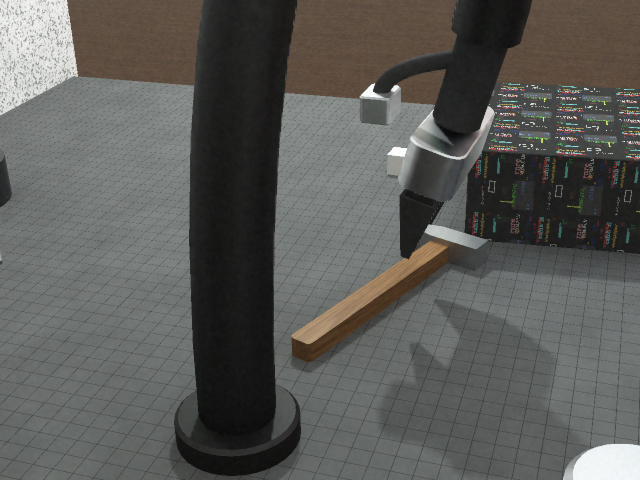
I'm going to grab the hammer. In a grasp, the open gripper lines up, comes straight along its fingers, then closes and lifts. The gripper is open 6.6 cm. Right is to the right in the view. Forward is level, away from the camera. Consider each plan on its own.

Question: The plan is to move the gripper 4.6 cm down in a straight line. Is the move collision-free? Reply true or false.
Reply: false

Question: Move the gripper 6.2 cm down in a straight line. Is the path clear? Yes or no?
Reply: No

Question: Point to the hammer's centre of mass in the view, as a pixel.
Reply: (439, 251)

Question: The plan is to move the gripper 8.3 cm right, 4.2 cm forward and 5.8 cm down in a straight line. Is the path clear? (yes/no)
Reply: no
